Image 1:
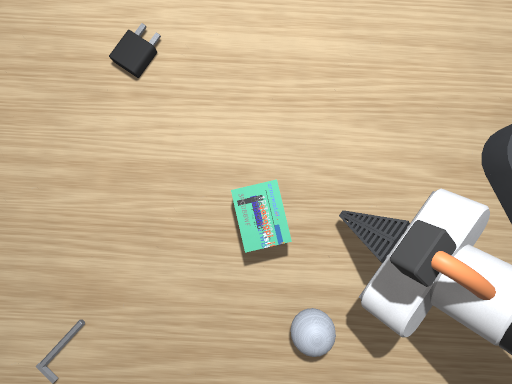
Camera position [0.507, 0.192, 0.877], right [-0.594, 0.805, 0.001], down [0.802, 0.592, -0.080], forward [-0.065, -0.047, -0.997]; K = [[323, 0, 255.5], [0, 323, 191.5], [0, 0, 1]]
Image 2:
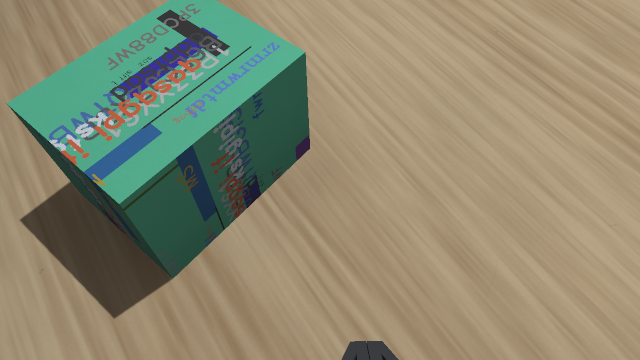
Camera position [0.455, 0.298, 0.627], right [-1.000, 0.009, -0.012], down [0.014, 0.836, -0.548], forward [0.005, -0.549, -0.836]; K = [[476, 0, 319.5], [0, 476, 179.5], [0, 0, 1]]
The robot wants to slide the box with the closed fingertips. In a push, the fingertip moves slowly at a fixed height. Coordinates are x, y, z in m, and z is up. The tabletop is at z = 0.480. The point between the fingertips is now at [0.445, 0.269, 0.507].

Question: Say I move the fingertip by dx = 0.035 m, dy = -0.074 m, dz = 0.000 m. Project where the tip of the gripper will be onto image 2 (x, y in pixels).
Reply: [245, 121]

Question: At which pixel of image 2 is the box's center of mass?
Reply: [182, 129]

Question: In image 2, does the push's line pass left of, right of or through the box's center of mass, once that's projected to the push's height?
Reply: Right of it

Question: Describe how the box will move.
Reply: It slides, and turns counterclockwise by about 15° (seen from above).
